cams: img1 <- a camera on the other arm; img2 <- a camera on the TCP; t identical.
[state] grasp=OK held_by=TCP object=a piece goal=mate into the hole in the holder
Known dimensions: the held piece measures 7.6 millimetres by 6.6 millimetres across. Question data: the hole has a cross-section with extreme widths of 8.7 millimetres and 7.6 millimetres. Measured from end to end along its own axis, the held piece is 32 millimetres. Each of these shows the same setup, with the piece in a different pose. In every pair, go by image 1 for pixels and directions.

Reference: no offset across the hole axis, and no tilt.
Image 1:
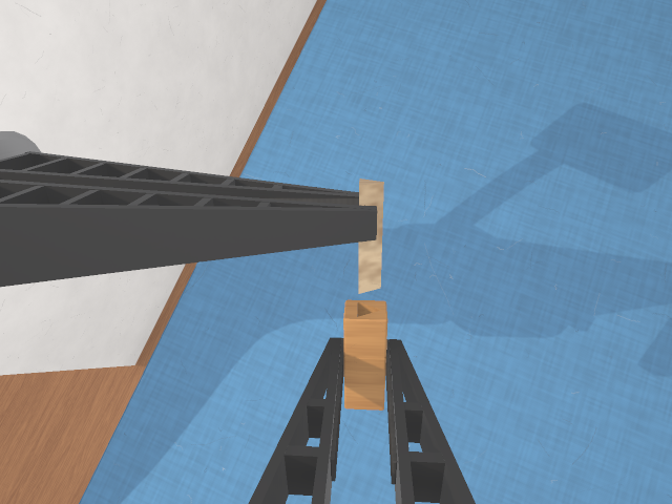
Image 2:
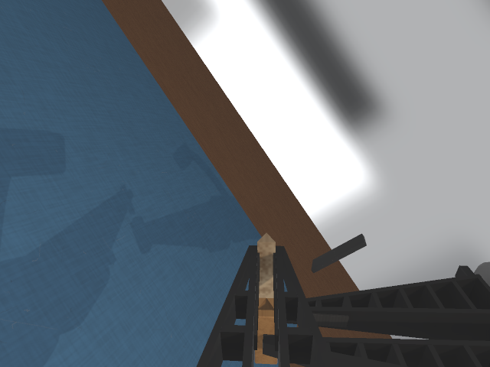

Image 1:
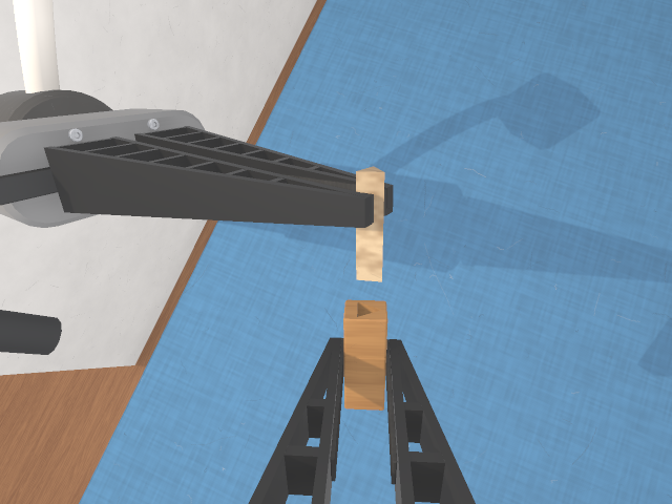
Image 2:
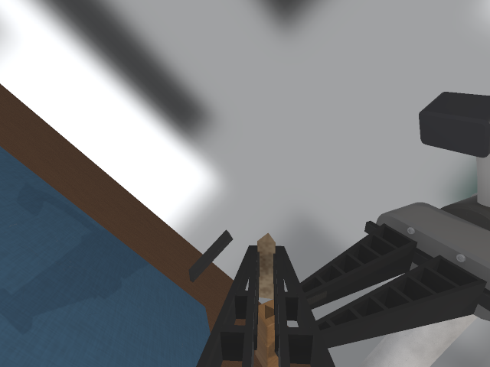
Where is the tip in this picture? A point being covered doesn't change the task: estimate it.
[370, 277]
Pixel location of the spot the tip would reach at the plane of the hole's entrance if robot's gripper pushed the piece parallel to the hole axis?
[369, 308]

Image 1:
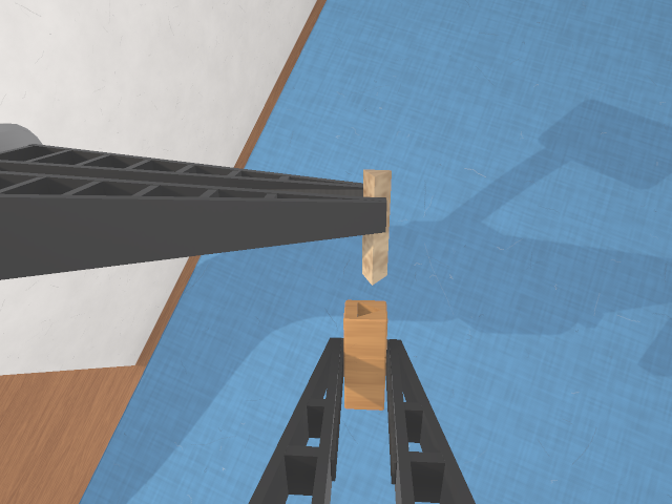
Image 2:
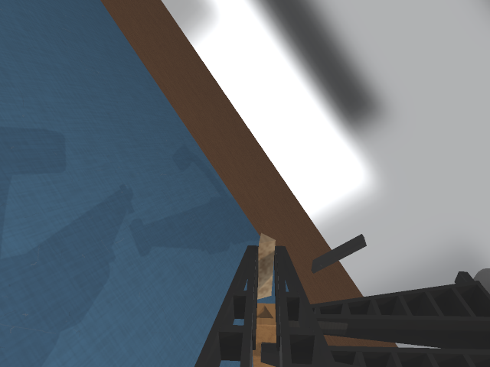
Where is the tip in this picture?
[373, 277]
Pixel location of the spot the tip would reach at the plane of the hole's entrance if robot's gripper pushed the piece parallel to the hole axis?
[373, 307]

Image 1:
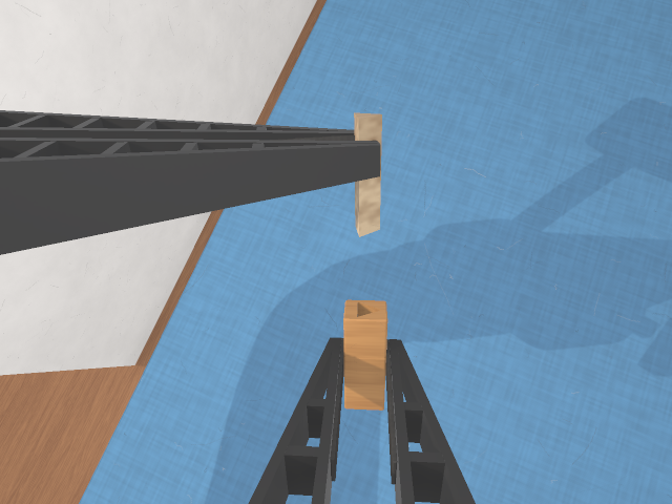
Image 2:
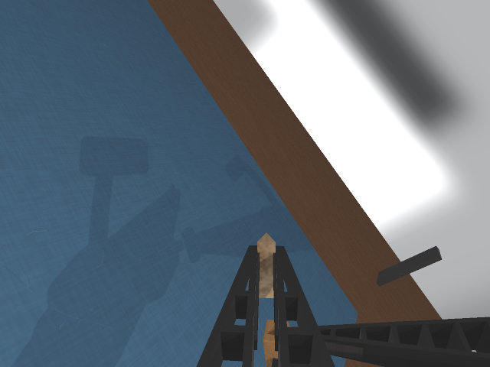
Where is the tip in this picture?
[364, 230]
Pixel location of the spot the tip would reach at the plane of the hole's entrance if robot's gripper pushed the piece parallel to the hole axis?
[363, 304]

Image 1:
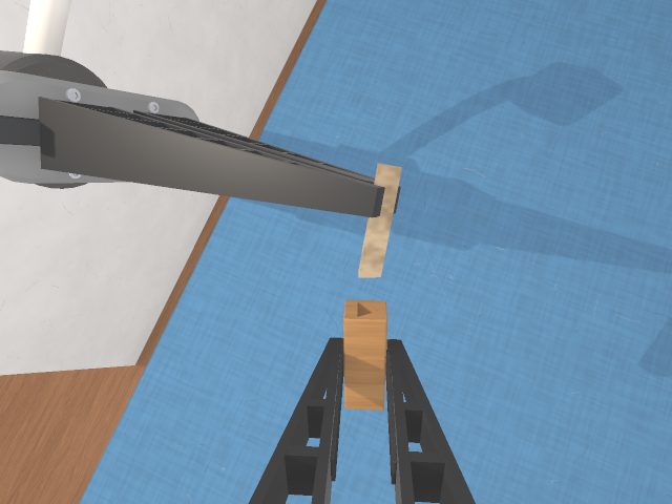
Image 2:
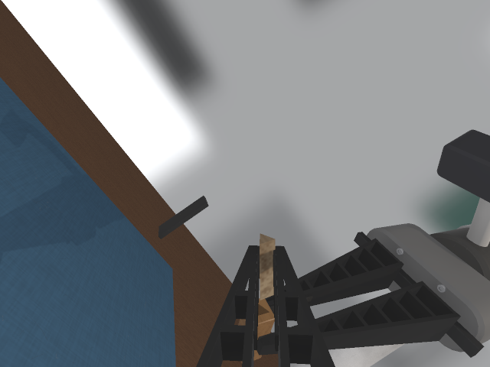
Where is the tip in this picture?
[366, 274]
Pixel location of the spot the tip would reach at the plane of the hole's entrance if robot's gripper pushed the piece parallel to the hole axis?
[365, 309]

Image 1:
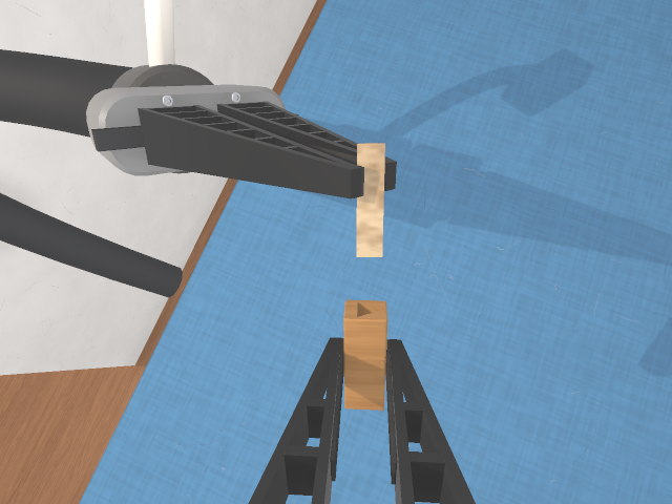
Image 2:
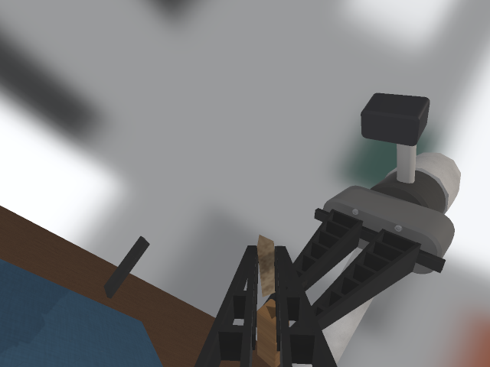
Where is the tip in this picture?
[368, 254]
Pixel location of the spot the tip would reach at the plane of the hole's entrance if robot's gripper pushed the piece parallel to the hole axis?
[368, 303]
